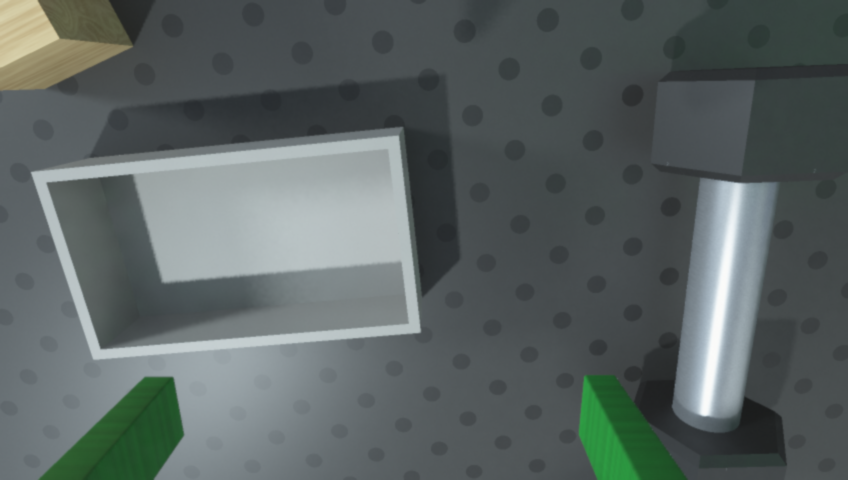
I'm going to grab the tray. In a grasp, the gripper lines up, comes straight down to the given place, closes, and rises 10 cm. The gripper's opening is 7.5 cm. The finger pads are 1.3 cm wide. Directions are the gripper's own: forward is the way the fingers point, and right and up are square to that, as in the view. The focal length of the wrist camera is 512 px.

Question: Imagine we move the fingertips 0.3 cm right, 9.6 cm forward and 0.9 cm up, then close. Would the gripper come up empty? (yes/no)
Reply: no
